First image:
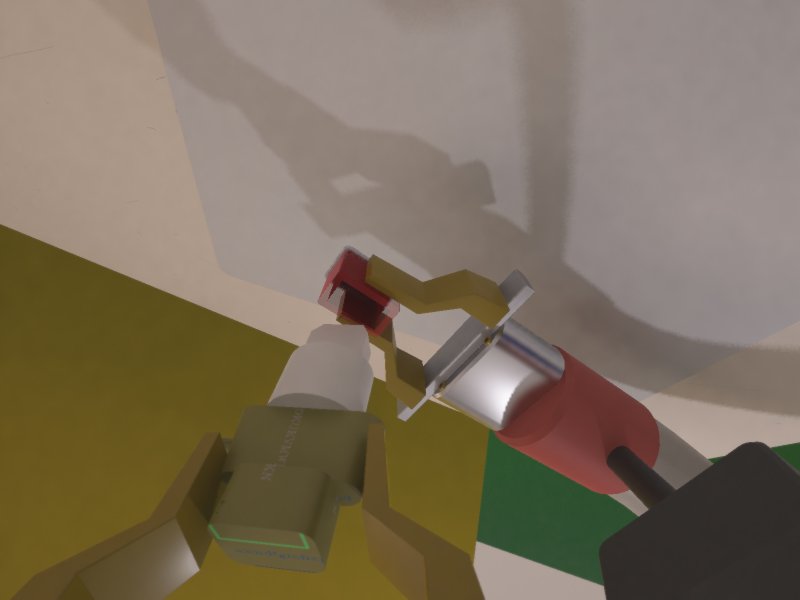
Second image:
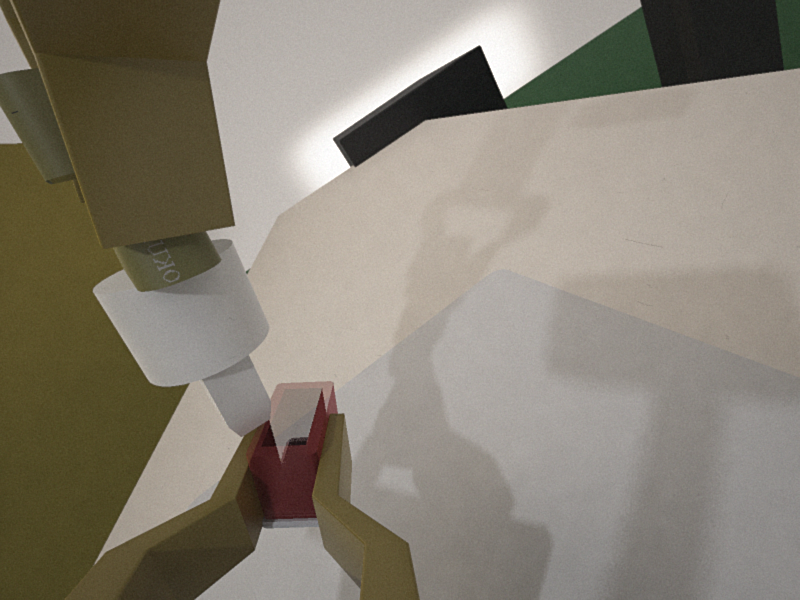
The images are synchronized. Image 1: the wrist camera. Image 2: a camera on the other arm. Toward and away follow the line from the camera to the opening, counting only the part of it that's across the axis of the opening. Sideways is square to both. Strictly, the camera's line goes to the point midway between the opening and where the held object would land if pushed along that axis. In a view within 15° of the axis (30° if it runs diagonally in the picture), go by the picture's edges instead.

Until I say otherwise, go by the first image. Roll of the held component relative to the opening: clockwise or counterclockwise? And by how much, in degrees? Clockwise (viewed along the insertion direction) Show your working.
Across its tip, its midline runs from [325, 331] to [364, 332]
Matched to the opening, that would run from [328, 321] to [361, 342]
So it's rolled about 39° counterclockwise
=> 39° counterclockwise

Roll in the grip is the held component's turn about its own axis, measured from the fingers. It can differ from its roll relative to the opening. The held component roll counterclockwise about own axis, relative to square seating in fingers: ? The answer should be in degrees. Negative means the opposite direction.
1

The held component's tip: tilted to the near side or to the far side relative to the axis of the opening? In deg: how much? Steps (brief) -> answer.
If it were straight, the held component would be seen about 34° from end-on
It's seen about 44° from end-on
Its rear end leans 44 - 34 = 10° to the far side, so its tip points to the near side
=> 10° to the near side

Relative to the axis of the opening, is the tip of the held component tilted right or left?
right

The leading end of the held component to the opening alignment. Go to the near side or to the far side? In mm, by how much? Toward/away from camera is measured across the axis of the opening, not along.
13.0 mm to the near side

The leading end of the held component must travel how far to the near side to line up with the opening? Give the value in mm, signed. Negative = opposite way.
13.0
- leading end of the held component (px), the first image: [345, 332]
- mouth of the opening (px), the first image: [359, 306]
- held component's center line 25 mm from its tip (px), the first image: [330, 374]
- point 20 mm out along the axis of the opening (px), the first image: [353, 331]
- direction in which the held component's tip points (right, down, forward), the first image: [0.12, -0.59, 0.80]
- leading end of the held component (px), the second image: [245, 414]
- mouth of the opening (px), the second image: [294, 414]
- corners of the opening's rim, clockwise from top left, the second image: [284, 389], [322, 387], [305, 445], [260, 446]
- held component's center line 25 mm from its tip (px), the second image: [208, 342]
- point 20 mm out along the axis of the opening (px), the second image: [282, 357]
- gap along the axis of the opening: 2.2 mm
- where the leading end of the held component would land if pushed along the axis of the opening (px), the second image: [247, 420]
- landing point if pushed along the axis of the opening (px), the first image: [345, 329]
